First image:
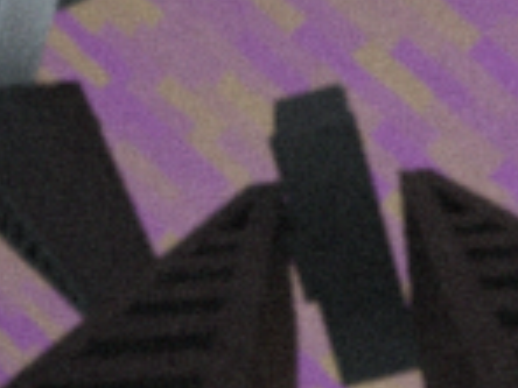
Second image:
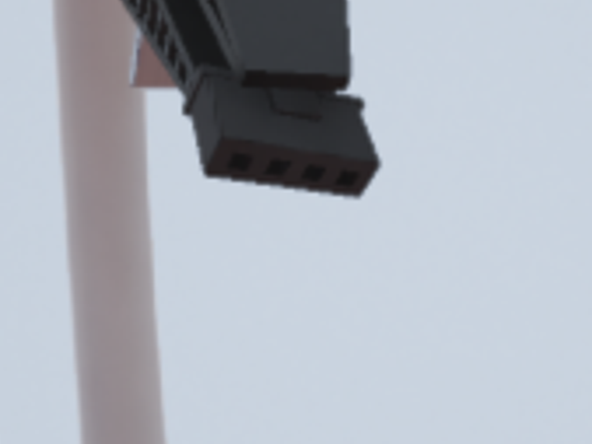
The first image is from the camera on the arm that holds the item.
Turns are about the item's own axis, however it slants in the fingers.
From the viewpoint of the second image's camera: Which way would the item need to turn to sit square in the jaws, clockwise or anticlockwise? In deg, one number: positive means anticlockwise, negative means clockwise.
9.7
